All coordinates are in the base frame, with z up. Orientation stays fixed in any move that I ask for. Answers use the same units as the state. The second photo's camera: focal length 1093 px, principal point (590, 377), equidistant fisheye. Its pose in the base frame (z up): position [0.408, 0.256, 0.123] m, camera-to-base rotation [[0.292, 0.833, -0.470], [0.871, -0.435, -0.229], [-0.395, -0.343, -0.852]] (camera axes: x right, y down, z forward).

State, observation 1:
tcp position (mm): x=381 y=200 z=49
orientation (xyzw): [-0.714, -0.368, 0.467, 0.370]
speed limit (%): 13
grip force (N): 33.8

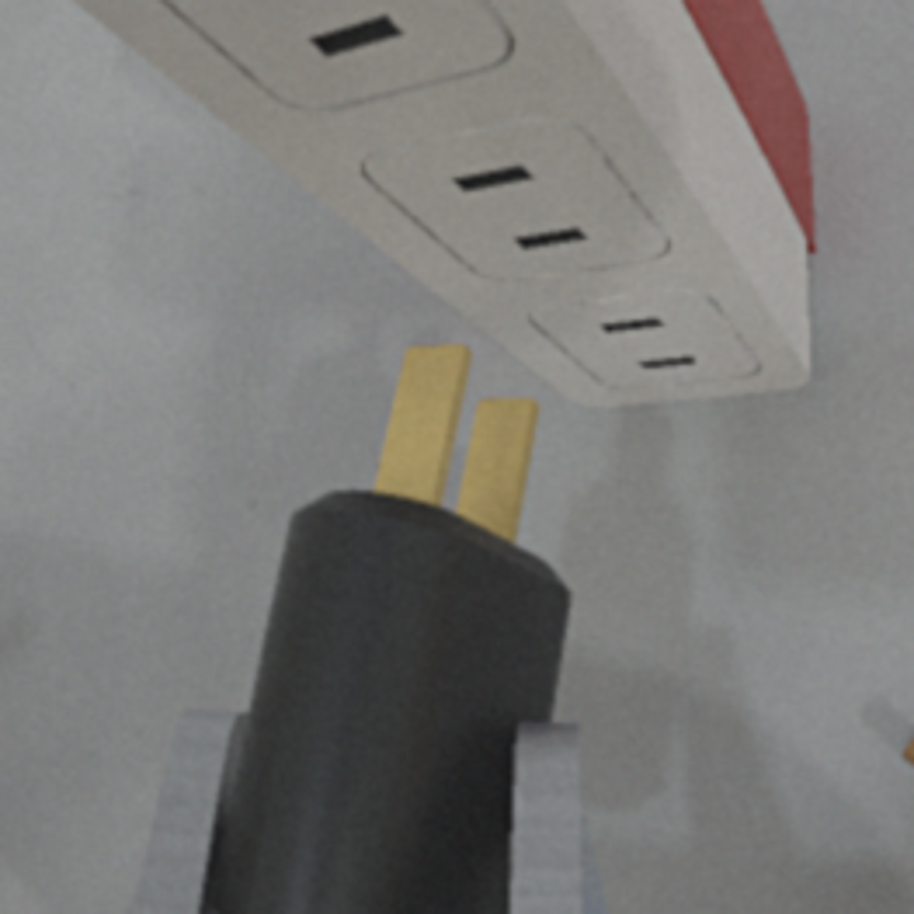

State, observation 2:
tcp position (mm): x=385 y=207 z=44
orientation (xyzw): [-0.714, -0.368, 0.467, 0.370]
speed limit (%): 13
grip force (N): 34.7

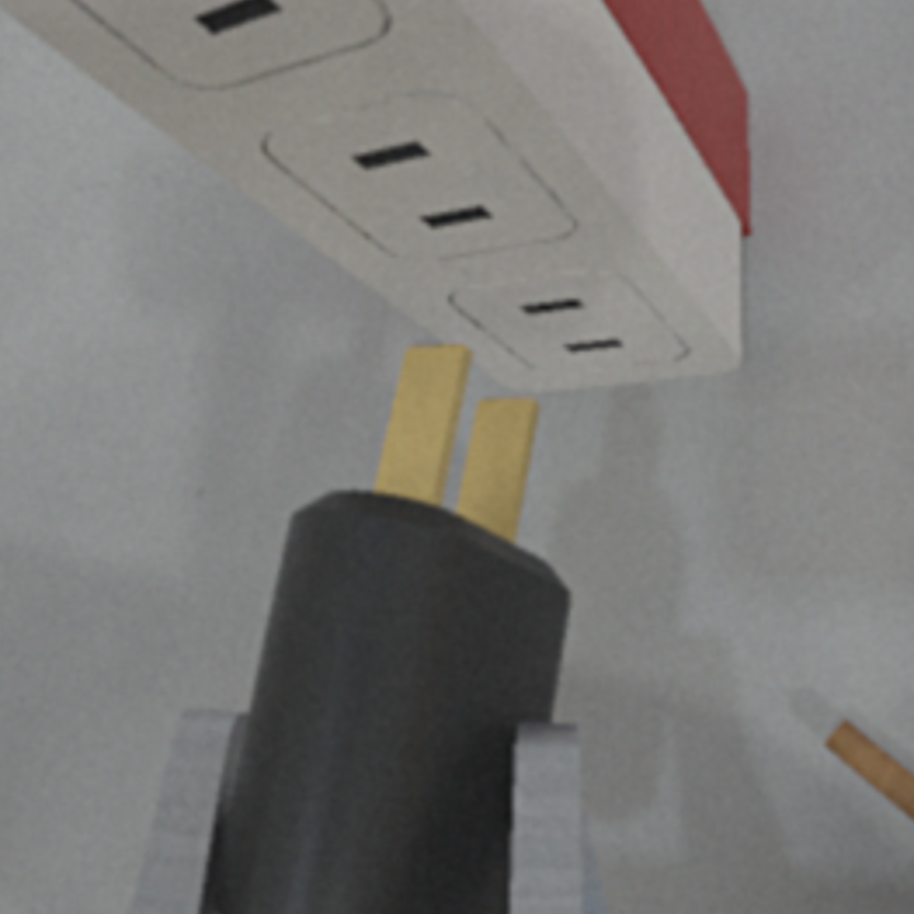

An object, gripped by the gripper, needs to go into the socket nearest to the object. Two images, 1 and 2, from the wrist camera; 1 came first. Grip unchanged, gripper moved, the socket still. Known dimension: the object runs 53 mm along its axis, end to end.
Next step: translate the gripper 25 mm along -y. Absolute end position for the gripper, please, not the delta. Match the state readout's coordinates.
x=385 y=182 z=44
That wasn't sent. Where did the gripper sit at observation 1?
x=381 y=200 z=49
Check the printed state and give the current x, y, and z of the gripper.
x=385 y=207 z=44
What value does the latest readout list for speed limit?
13%
